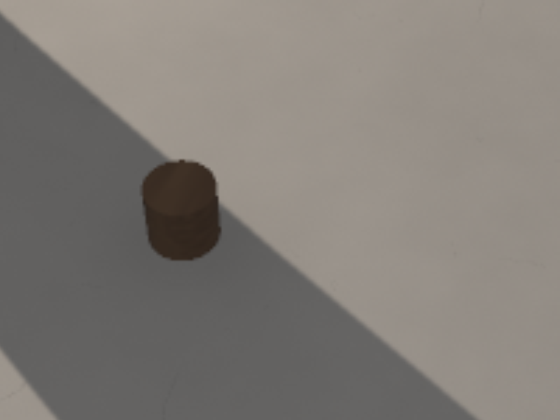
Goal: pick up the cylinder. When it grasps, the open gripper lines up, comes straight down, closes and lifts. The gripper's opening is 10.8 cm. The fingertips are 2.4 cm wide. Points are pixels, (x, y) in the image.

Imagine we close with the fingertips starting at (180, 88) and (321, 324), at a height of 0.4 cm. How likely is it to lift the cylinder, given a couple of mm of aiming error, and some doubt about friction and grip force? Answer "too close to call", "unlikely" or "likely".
unlikely
